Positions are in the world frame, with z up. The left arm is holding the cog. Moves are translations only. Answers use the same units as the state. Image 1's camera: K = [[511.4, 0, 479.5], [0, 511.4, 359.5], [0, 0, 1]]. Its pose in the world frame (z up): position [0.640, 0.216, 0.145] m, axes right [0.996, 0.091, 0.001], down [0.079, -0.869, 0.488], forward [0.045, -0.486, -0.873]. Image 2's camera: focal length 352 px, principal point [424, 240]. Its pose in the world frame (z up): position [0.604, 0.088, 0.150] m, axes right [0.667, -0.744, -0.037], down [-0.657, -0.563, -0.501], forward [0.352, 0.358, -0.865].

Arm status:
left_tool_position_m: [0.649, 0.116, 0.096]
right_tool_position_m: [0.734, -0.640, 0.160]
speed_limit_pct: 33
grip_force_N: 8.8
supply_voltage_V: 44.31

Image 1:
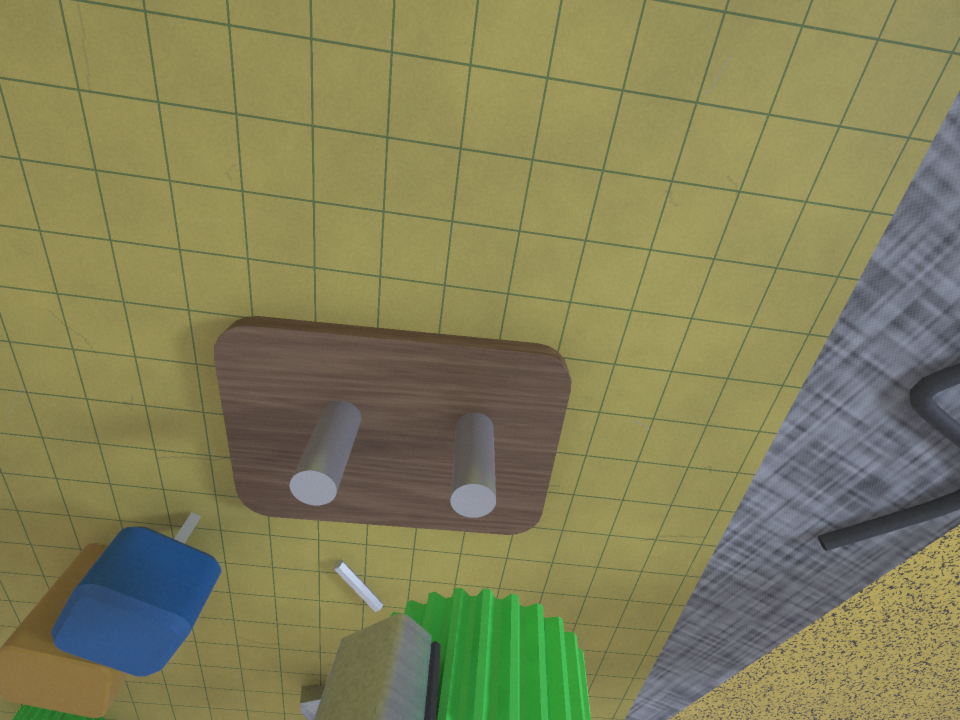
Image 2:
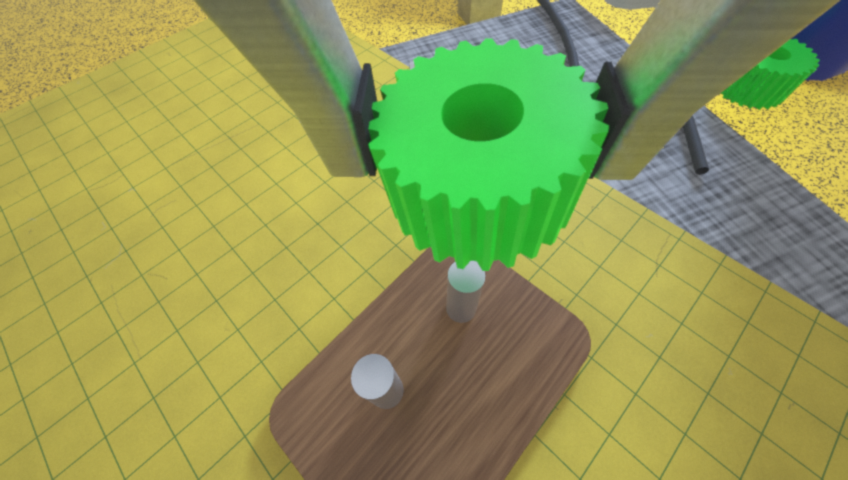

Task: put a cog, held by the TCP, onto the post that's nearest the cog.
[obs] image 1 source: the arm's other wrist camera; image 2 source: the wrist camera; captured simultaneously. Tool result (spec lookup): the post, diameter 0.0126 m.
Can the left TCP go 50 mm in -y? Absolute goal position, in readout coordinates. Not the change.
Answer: [0.649, 0.066, 0.096]
